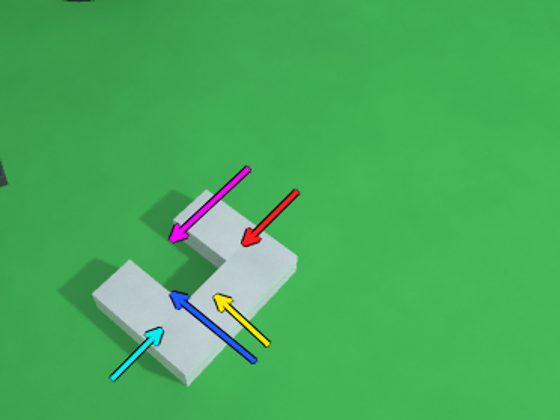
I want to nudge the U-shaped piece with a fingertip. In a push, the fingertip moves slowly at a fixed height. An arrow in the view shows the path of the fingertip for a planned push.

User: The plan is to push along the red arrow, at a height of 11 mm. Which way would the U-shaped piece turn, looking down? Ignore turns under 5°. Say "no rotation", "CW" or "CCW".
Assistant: no rotation
